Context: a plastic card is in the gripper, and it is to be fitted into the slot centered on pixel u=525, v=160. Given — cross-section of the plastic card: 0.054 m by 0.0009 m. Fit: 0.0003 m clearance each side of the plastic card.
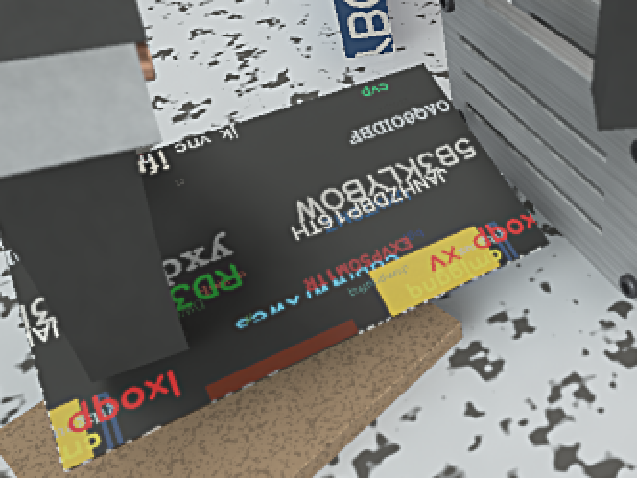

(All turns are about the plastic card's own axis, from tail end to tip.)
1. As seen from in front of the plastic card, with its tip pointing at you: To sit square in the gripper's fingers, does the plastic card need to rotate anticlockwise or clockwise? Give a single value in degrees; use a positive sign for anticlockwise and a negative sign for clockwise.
-17

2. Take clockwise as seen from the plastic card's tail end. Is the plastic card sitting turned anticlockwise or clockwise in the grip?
clockwise

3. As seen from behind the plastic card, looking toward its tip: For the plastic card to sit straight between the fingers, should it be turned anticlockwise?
yes

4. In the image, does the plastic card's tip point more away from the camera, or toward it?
away
